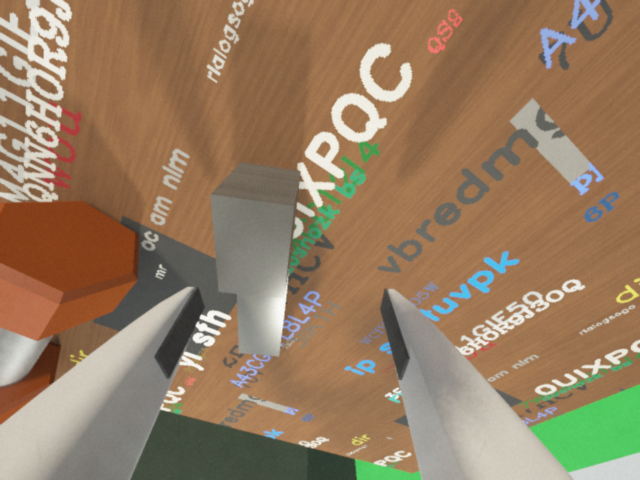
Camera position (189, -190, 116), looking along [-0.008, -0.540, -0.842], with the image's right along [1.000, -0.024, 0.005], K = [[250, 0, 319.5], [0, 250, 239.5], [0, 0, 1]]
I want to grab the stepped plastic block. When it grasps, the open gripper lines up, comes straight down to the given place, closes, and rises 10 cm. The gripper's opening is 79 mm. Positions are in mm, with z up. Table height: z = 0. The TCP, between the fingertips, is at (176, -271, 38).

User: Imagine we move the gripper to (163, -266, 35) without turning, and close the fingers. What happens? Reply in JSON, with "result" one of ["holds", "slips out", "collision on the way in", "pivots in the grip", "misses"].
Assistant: {"result": "holds"}
